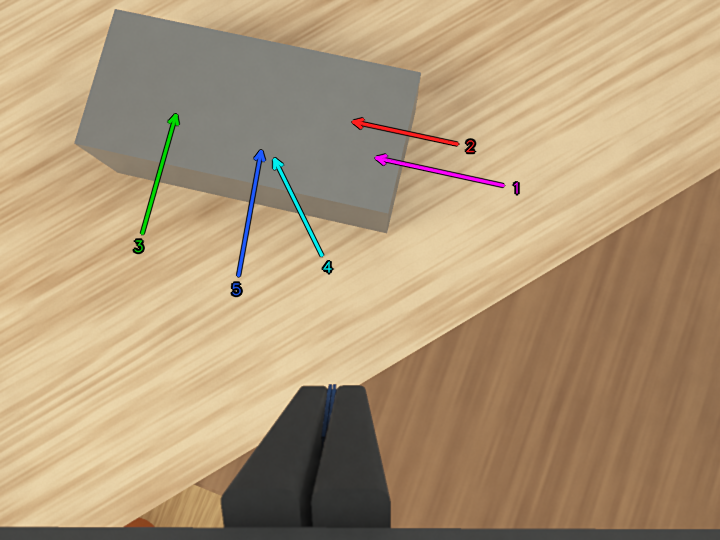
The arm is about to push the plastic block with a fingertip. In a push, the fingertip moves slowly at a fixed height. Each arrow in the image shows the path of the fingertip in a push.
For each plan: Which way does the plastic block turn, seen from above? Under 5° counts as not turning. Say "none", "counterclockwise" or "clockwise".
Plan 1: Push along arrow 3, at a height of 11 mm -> clockwise
